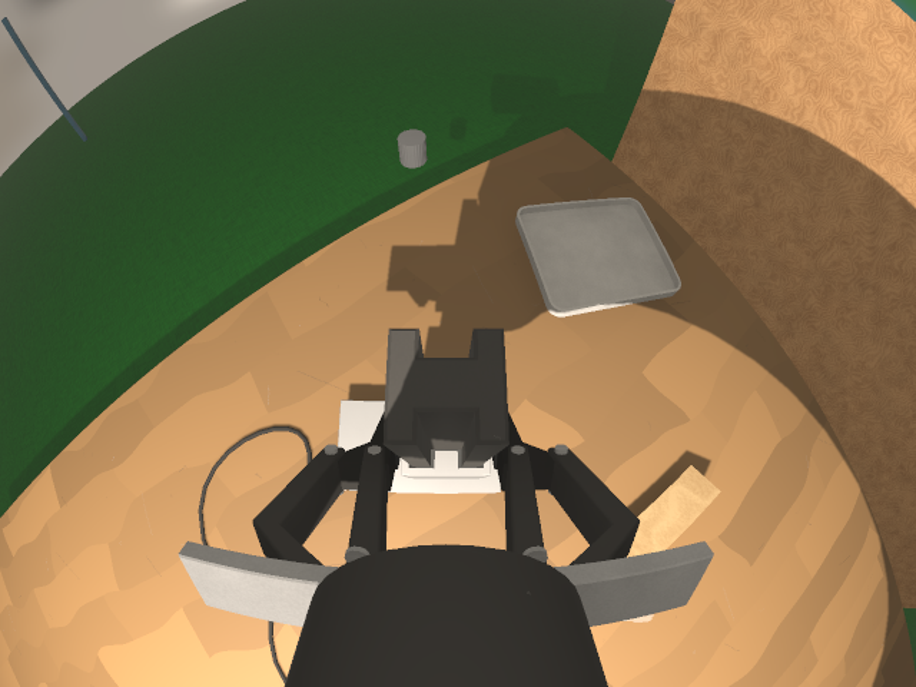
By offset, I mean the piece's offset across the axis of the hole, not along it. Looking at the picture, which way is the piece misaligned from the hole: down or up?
Down
